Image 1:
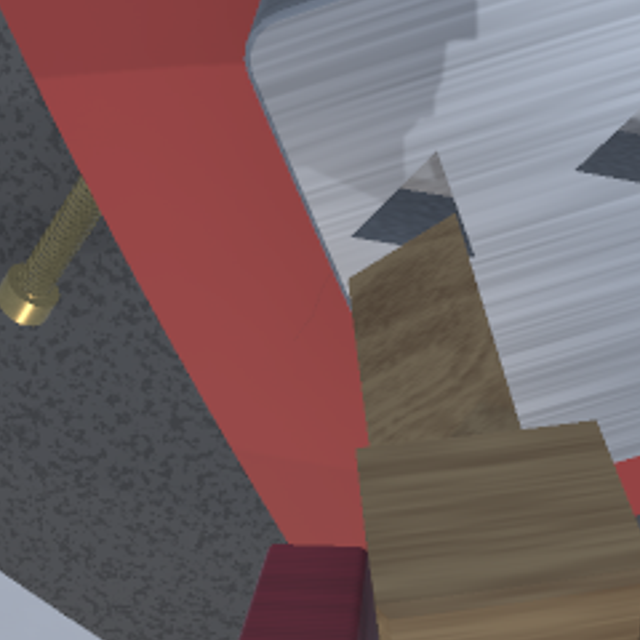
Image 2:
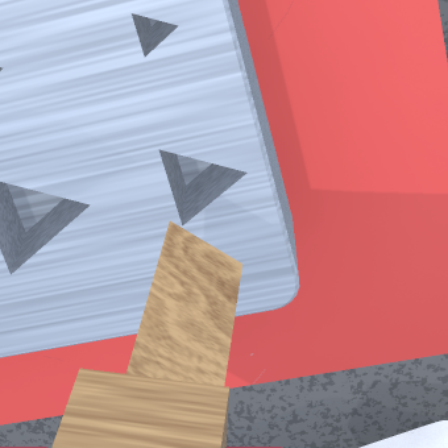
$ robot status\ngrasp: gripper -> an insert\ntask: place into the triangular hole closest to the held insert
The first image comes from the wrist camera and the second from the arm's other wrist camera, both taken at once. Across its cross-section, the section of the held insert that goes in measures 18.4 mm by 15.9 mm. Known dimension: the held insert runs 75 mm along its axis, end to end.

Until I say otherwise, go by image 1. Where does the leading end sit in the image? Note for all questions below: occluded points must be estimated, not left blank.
(420, 268)
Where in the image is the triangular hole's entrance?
(420, 216)
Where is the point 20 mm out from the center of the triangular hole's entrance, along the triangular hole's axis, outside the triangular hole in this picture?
(423, 283)
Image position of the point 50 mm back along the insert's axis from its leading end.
(475, 505)
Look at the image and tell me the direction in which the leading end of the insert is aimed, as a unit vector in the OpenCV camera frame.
[-0.19, -0.49, 0.85]
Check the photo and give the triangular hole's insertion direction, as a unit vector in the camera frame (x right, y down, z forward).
[-0.09, -0.51, 0.86]
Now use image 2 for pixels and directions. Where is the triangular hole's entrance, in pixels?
(196, 183)
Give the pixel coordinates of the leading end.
(194, 256)
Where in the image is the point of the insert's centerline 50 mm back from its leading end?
(155, 422)
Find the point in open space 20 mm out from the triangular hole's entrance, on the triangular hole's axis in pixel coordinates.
(193, 228)
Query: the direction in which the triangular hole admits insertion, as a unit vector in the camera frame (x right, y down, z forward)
[0.09, -0.45, 0.89]
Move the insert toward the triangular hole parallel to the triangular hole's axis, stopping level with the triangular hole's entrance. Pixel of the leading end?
(197, 201)
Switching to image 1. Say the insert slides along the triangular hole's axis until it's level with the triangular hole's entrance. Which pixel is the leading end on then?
(416, 190)
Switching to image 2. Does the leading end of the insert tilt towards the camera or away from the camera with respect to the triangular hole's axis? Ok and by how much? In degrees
towards, 1°
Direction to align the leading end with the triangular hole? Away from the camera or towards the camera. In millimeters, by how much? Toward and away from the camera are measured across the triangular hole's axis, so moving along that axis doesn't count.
towards, 5 mm
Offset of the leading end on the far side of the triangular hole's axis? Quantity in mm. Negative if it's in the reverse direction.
5
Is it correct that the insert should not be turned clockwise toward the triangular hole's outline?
Yes
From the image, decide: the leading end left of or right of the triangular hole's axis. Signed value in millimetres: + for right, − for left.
1
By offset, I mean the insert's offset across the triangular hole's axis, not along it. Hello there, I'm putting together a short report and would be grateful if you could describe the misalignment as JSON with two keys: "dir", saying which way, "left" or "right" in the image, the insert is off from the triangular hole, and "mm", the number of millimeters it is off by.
{"dir": "right", "mm": 1}
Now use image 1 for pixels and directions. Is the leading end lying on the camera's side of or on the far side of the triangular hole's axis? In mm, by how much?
camera's side, 5 mm
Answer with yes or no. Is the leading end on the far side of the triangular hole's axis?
no
